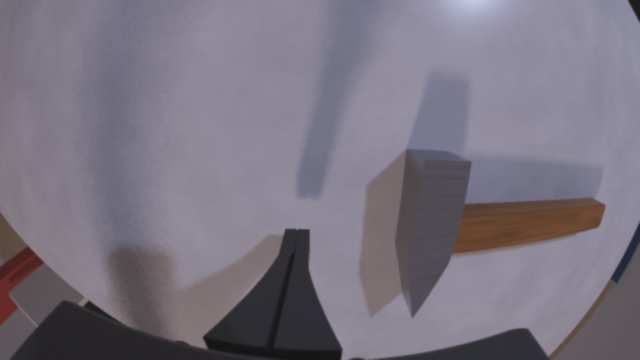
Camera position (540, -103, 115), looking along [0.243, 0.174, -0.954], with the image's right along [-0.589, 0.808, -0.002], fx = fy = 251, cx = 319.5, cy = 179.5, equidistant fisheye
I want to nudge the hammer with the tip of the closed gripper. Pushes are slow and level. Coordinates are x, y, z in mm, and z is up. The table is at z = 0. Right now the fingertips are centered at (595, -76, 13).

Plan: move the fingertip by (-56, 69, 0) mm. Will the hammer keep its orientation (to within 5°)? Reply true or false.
true
